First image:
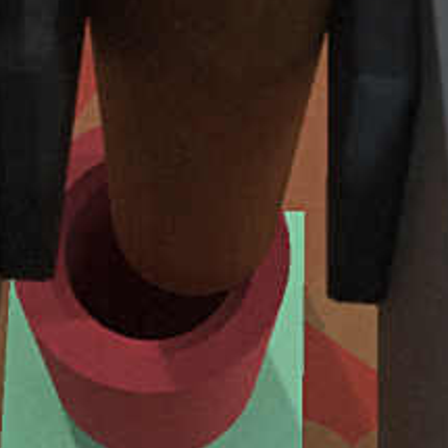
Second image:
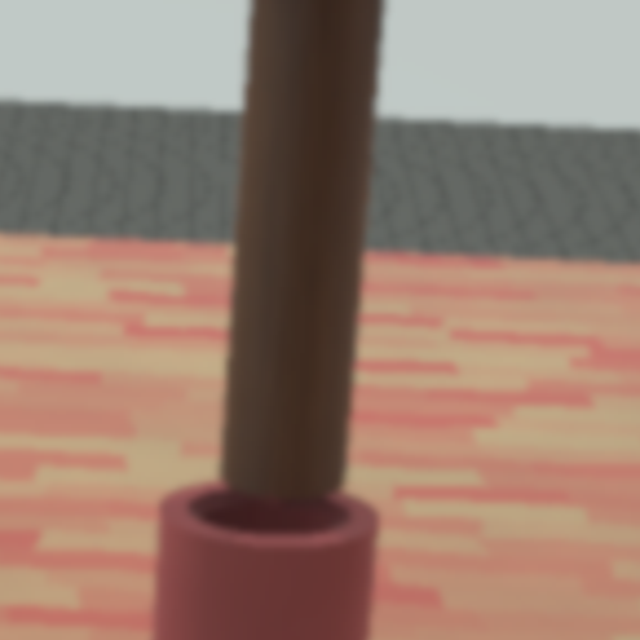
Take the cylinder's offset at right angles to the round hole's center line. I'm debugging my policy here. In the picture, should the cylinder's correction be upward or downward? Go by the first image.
Downward
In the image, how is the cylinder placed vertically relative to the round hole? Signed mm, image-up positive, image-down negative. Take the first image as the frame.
+2 mm
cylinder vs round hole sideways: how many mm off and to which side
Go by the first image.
3 mm, right
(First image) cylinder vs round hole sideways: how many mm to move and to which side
3 mm, left
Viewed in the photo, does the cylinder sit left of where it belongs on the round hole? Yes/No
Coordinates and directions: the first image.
No
